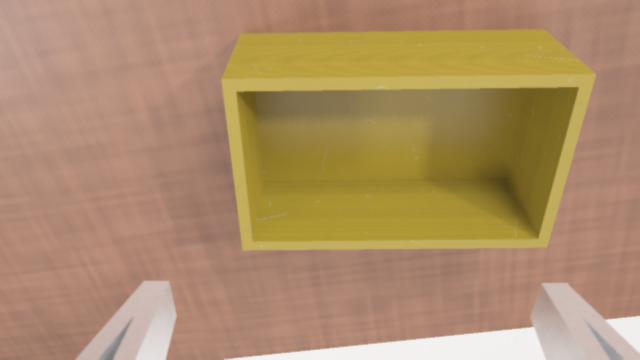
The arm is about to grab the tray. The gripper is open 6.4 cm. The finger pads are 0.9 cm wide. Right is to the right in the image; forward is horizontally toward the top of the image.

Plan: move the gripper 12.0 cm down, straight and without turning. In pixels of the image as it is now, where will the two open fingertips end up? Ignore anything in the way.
(250, 60) and (425, 60)

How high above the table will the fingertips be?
0.6 cm

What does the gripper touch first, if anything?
The tray

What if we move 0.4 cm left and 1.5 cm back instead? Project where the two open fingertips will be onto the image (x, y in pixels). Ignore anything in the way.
(163, 355) and (496, 357)

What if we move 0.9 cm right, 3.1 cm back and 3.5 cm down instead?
(255, 284) and (497, 285)

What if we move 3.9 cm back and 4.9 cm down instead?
(232, 272) and (449, 273)

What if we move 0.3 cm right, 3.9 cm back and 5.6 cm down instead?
(245, 256) and (454, 257)

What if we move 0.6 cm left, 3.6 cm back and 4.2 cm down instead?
(208, 281) and (436, 282)
